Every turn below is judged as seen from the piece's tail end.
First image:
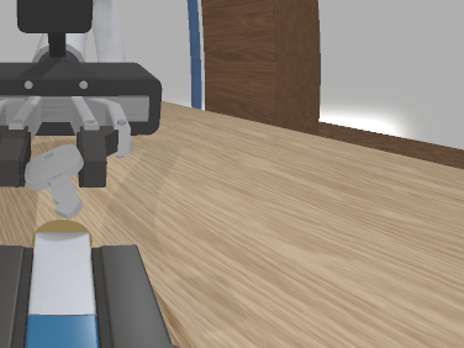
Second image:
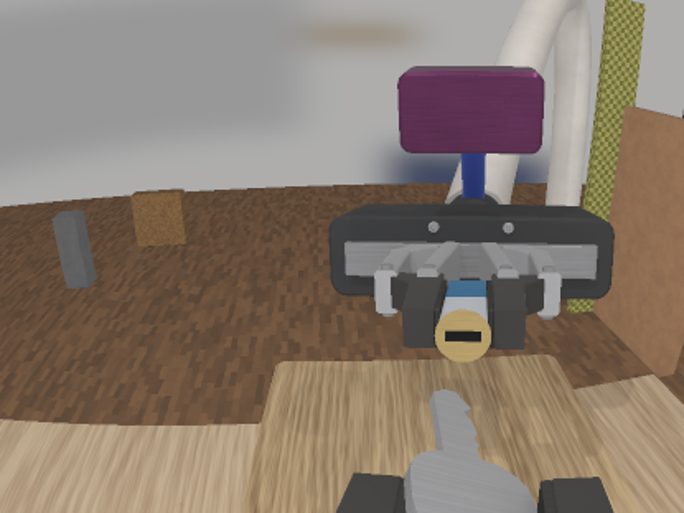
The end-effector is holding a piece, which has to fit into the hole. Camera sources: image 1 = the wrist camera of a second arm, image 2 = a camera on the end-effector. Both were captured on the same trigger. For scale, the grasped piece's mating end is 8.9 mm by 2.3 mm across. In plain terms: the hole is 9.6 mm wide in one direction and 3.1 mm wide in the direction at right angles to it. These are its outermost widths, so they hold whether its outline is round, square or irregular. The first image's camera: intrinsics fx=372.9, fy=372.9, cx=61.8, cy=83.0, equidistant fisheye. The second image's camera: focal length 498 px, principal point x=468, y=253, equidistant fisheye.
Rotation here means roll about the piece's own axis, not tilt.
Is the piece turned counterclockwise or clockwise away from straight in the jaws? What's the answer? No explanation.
Clockwise
